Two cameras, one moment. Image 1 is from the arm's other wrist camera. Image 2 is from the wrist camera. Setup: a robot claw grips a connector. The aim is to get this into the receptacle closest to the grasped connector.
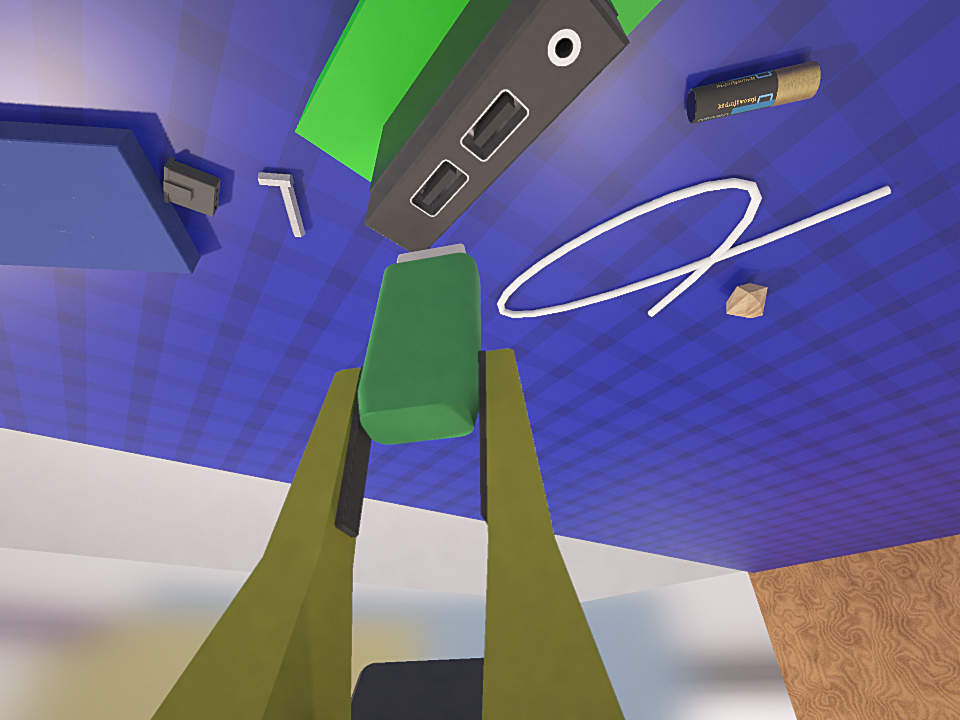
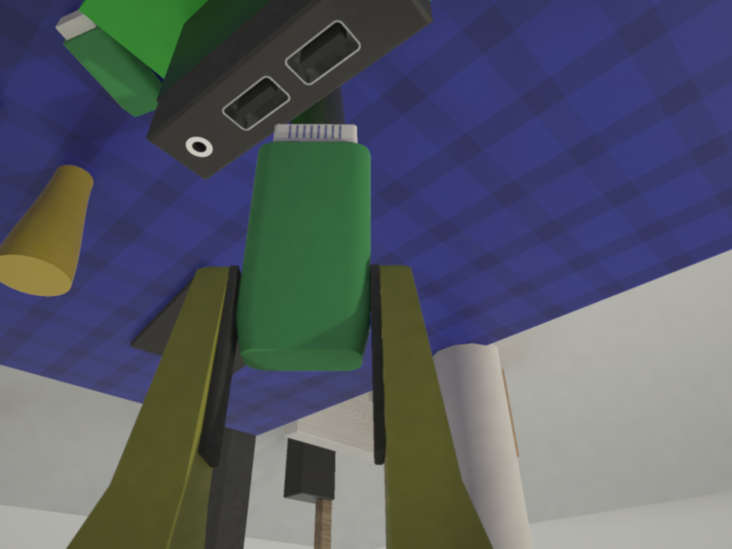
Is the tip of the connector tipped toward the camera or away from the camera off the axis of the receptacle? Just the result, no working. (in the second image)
toward
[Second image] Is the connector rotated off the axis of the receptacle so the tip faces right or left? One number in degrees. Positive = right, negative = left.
0
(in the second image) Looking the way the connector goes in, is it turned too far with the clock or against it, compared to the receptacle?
With it
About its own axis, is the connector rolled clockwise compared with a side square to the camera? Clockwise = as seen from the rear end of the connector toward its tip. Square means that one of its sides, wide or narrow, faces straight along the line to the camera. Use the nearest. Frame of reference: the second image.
no
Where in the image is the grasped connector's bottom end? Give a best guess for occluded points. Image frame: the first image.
(434, 261)
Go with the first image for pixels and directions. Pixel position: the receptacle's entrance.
(438, 189)
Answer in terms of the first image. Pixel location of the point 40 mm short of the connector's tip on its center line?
(421, 388)
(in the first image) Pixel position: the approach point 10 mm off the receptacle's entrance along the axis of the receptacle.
(437, 211)
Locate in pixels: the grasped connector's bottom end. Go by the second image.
(317, 137)
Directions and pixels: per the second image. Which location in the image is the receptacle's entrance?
(322, 54)
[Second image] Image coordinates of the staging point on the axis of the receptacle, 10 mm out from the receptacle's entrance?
(320, 79)
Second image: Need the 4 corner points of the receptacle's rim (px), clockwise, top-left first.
(284, 61), (338, 19), (361, 46), (308, 85)
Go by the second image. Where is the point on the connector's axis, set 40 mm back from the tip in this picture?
(305, 314)
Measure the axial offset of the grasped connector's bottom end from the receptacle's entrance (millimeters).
29.9 mm
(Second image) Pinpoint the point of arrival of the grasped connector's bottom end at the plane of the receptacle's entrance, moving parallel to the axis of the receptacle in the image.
(322, 54)
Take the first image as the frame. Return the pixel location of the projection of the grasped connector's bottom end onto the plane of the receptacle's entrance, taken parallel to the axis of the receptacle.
(438, 189)
